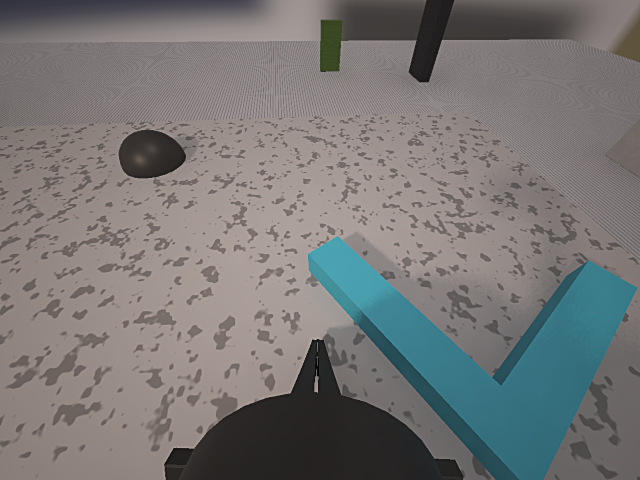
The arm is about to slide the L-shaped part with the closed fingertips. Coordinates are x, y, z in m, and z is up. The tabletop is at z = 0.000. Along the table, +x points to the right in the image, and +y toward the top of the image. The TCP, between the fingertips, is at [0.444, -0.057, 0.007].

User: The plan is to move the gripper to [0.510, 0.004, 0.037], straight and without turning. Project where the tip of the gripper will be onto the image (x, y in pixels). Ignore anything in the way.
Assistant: [416, 239]

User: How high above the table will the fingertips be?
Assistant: 0.037 m

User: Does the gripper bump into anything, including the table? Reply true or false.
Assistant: true

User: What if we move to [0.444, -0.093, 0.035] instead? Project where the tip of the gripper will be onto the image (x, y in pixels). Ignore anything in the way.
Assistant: [318, 414]

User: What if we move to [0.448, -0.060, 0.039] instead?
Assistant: [326, 335]
